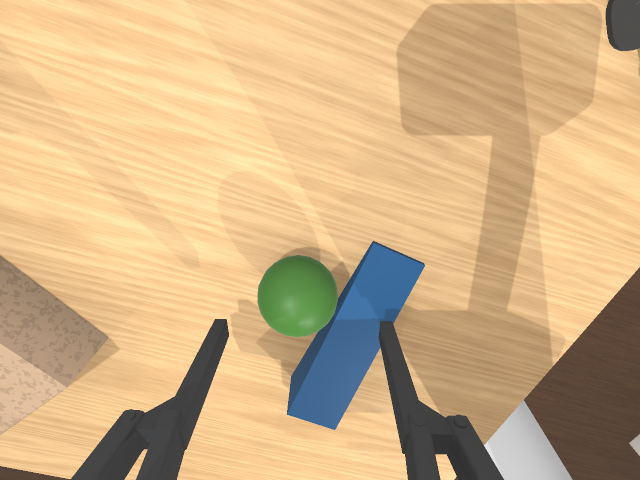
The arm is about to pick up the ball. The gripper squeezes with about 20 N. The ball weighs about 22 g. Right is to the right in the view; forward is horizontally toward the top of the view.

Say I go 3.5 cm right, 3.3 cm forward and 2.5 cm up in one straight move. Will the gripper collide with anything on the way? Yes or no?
No
